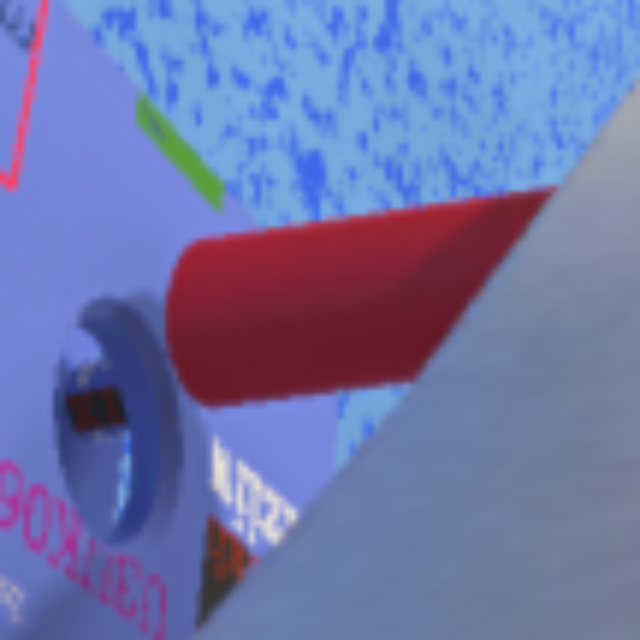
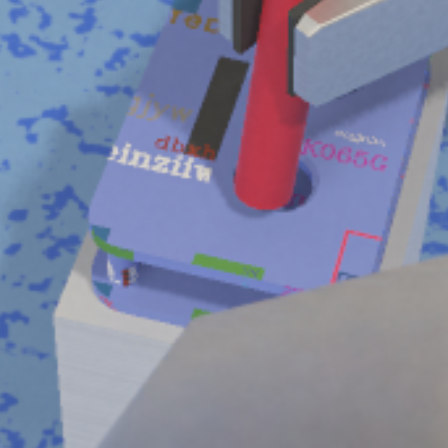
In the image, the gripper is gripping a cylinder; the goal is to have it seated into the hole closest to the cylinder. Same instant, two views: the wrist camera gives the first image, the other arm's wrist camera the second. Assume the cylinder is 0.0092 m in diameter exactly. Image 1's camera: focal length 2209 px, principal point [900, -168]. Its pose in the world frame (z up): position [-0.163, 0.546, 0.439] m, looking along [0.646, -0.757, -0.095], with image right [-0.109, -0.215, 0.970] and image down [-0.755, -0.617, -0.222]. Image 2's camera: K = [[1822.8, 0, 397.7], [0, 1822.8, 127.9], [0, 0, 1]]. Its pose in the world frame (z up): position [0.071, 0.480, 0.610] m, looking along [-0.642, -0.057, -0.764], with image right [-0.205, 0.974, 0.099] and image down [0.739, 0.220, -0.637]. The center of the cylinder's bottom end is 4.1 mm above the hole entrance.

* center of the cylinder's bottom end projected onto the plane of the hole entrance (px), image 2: [262, 204]
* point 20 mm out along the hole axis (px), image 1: [478, 351]
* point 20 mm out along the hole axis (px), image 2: [282, 96]
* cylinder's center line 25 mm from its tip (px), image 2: [284, 72]
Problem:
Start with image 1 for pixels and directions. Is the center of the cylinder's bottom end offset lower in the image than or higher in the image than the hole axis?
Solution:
higher
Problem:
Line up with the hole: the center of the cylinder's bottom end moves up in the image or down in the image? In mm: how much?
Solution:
down, 4.4 mm
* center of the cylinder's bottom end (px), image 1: [211, 322]
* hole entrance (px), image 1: [121, 426]
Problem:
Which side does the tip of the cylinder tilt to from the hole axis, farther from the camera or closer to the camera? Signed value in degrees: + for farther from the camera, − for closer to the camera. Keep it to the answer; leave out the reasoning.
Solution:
6
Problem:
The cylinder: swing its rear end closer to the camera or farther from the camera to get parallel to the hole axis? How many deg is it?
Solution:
farther, 6°
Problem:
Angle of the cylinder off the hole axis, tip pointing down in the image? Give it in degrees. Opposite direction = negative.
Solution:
-4
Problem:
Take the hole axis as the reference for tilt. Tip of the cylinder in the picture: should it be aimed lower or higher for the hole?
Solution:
lower
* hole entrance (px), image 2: [276, 178]
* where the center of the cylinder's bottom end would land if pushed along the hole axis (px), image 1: [141, 337]
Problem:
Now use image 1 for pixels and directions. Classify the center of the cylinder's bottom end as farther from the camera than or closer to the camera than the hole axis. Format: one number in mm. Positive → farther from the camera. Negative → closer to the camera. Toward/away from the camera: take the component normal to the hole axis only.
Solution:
3.6
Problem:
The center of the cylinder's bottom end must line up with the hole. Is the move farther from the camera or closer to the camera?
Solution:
closer
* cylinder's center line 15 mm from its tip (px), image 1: [462, 287]
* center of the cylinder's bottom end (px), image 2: [263, 188]
